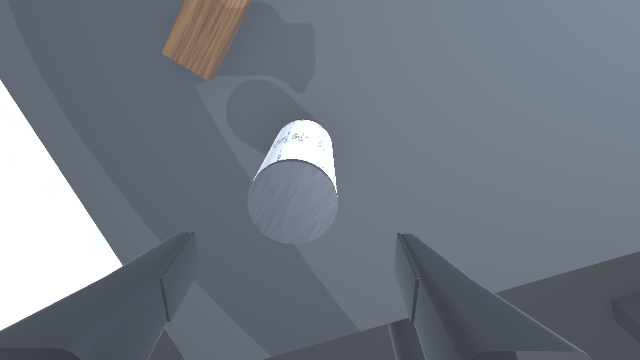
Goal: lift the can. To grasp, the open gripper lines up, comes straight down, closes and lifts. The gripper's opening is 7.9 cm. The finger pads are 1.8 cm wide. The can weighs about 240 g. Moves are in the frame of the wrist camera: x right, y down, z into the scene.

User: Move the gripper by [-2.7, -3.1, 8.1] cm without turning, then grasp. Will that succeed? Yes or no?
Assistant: No
